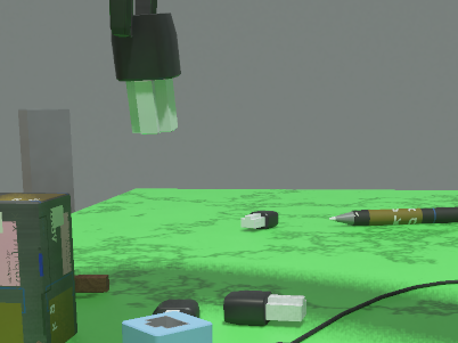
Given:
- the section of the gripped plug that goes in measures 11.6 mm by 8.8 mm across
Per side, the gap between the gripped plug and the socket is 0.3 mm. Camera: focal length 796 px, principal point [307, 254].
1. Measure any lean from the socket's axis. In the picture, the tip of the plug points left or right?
right
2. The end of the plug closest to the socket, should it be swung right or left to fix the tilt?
It should be swung left.
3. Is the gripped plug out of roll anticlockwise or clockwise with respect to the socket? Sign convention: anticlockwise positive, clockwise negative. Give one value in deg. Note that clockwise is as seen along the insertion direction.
39
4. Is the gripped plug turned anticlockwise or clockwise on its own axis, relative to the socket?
Anticlockwise
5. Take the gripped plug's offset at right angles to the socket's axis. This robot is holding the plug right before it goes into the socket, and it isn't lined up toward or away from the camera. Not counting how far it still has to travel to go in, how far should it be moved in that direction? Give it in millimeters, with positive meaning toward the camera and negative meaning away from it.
+2.7 mm
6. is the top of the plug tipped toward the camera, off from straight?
yes
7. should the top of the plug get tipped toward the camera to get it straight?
no
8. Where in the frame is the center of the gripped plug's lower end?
[155, 130]
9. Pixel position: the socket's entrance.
[166, 322]
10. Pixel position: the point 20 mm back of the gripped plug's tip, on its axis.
[147, 60]
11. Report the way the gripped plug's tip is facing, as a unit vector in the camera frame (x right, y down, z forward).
[0.06, 0.95, 0.31]
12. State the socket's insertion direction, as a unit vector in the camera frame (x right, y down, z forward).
[0.00, 0.98, 0.18]
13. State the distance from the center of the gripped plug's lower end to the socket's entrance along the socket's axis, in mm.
56.6
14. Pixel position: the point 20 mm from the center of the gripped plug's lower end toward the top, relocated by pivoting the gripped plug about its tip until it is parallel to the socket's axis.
[153, 60]
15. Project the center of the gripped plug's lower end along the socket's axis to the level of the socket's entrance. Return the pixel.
[161, 319]
